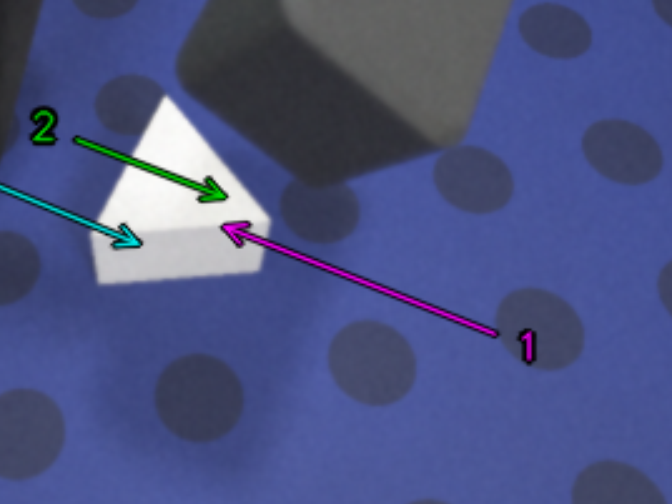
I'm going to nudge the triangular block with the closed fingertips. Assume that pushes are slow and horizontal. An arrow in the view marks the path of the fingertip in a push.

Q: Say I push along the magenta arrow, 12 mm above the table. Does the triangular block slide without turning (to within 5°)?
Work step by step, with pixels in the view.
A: The push goes from [495, 334] to [225, 226].
In the view, it goes mostly left.
The center of mass is at [174, 209].
The push's line passes through the center of mass.
Pushing left, through the center of mass, slides it with almost no turn.
Answer: Yes
